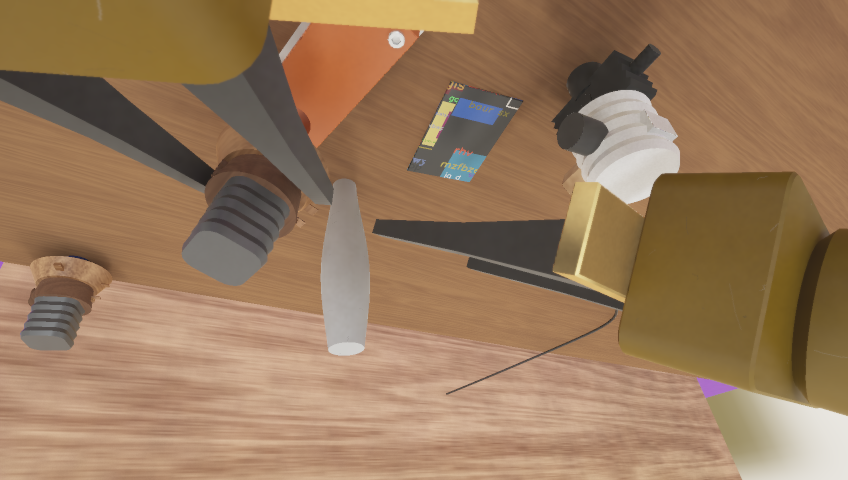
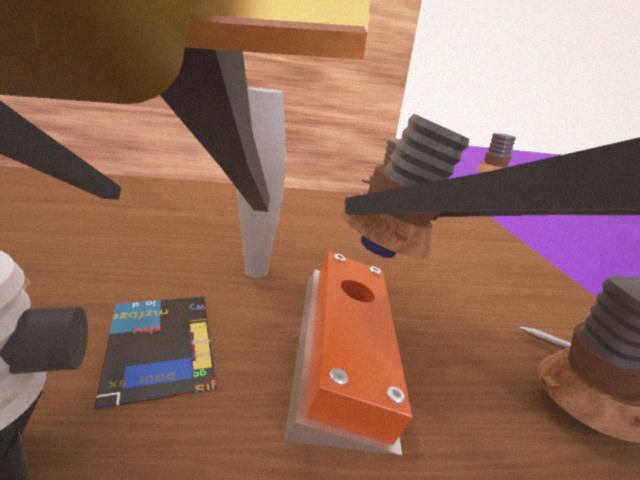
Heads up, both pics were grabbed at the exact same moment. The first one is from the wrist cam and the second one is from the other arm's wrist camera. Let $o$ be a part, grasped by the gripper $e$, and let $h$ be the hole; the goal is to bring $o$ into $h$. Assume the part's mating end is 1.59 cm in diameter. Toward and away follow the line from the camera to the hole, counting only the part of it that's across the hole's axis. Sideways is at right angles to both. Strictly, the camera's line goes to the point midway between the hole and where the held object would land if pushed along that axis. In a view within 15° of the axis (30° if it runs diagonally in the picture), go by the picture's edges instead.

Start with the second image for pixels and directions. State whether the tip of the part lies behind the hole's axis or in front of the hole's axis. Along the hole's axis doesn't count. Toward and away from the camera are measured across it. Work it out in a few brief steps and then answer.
The second image: tip at [377, 248], hole at [357, 290]
The first image: tip at [281, 154], hole at [290, 122]
Let g be the gap along the axis, d the offset away from the second image's camera, and s the offset to the right in the second image
s ≈ -0.6 mm
In the second image it looks 19.4 mm out along the axis: 0.88 g + 0.47 d = 19.4
In the first image it looks 2.0 mm across the axis (right is positive): -0.42 d - 0.91 s = 2.0
Solving: g = 23.9 mm, d = -3.5 mm
So: in front

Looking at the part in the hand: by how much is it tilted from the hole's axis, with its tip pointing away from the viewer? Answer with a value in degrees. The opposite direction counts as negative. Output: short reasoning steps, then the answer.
If it were straight, the part would be seen about 68° from end-on
It's seen about 71° from end-on
Its tail end leans 71 - 68 = 3° away from the viewer, so its tip points toward the viewer
So: -3
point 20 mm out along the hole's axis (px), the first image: [276, 150]
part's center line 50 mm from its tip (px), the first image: [226, 251]
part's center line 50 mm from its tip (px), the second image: [436, 134]
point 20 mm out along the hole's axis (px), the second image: [375, 253]
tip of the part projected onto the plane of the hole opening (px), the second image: [354, 293]
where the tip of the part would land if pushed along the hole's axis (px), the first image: [298, 119]

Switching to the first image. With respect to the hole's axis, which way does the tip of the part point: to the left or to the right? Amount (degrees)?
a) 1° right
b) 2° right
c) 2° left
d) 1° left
b

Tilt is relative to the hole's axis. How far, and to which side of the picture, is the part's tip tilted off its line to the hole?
2° to the right
